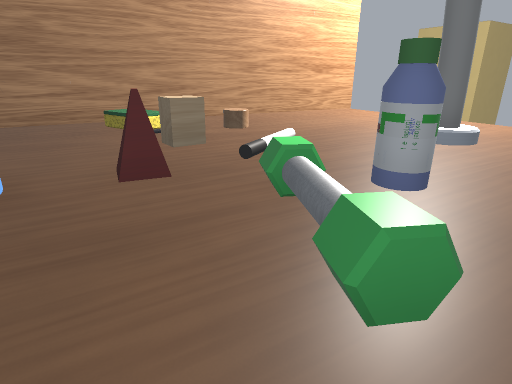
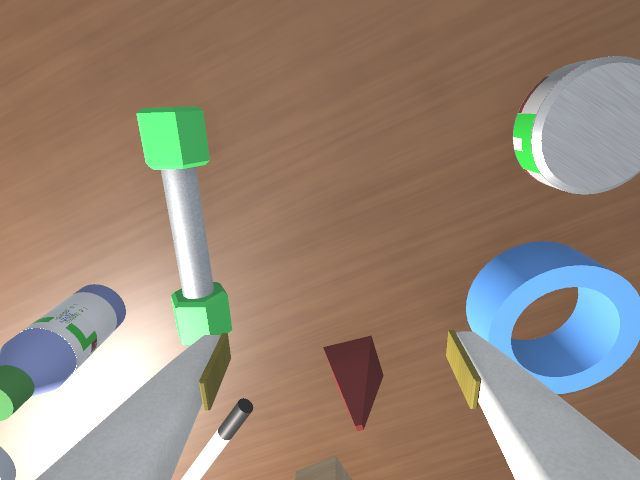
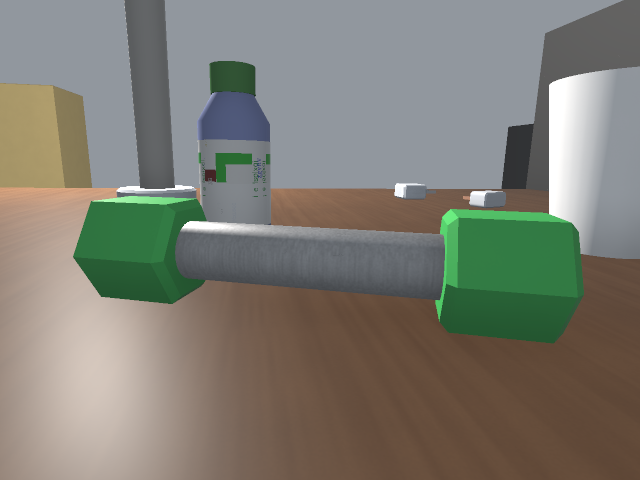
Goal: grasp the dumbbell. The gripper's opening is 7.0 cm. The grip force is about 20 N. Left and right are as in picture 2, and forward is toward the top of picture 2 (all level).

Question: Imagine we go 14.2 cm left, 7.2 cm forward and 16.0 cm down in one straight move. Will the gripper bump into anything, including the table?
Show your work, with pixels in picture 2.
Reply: Path of the gripper's tip: (337, 344) to (124, 108)
Height above the table: 18.3 cm to 2.3 cm
After 21.2 cm, a finger hits the dumbbell at (184, 120).
Answer: Yes.
